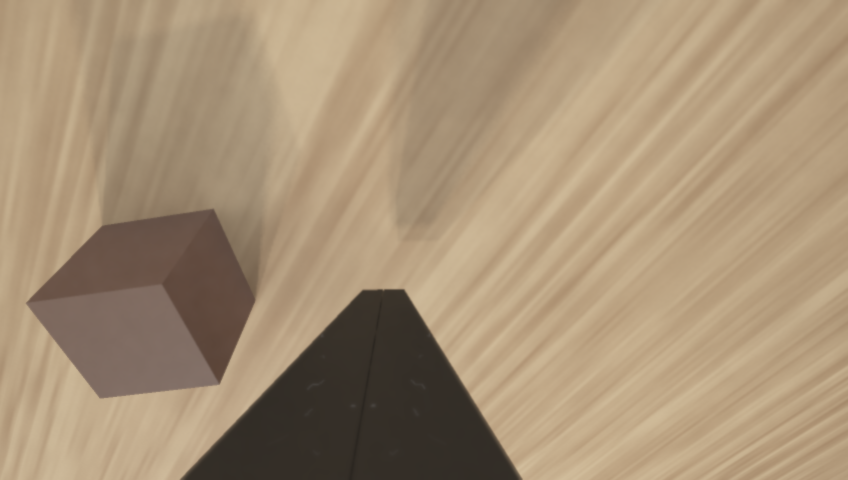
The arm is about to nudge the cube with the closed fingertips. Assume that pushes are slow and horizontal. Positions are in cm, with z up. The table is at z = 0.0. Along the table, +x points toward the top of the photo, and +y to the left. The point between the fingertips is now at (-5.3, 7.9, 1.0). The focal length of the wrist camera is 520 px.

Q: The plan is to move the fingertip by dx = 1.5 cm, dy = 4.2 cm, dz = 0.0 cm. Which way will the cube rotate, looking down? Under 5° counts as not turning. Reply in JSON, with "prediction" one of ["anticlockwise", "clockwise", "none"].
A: {"prediction": "anticlockwise"}

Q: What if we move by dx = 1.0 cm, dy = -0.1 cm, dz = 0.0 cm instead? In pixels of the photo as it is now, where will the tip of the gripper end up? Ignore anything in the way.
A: (388, 270)
